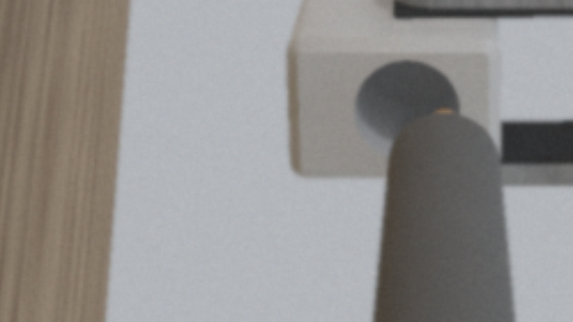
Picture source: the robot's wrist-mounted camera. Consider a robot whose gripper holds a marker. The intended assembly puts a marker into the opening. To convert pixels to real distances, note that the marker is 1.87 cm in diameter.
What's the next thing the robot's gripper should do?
Shift the marker 6.8 mm left and 2.0 mm farther from the camera. Then guide it straight in.
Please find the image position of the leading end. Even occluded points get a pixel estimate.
(444, 111)
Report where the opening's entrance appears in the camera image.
(407, 111)
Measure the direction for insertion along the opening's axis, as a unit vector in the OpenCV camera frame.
[0.00, -0.36, 0.93]
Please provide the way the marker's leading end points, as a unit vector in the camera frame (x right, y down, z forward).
[0.00, -0.34, 0.94]
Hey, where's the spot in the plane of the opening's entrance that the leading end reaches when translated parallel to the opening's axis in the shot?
(444, 102)
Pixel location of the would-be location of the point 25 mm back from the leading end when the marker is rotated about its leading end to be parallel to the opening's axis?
(443, 158)
